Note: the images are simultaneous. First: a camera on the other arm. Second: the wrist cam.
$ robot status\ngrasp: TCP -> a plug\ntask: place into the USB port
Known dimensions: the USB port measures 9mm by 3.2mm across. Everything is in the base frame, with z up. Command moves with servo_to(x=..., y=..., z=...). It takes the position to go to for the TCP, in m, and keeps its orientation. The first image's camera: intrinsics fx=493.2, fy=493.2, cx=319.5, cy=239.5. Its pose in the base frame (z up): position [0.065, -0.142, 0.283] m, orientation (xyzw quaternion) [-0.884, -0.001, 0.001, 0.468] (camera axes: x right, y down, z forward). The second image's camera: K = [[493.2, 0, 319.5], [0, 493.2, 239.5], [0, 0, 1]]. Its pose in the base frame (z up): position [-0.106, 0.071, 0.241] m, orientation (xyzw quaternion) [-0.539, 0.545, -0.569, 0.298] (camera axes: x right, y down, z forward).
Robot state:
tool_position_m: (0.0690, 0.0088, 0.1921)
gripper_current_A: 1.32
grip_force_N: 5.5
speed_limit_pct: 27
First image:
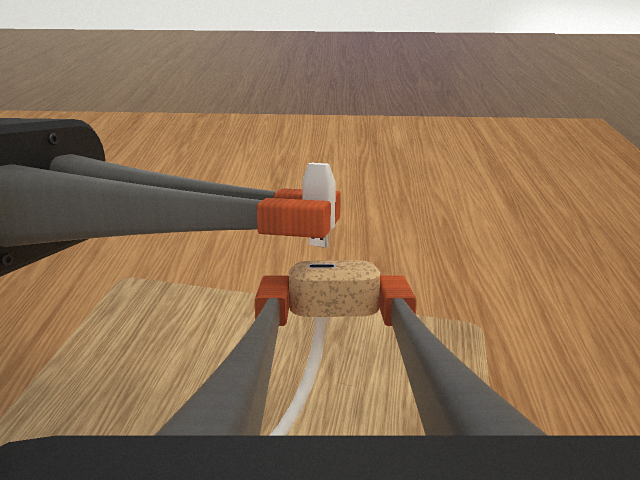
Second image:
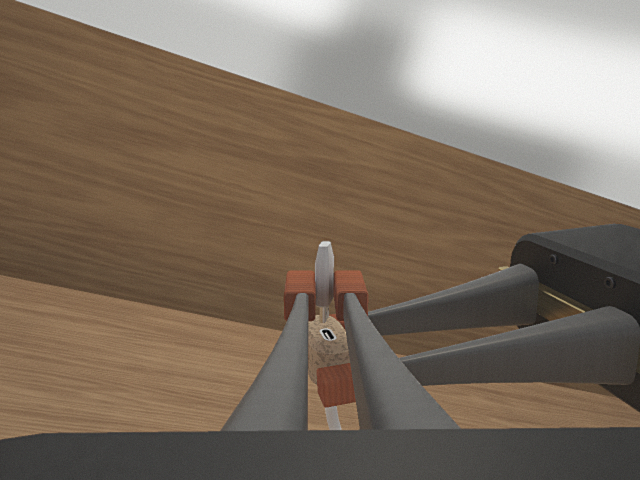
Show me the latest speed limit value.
27%
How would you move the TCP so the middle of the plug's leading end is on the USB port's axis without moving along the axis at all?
servo_to(x=0.0702, y=0.0071, z=0.1926)
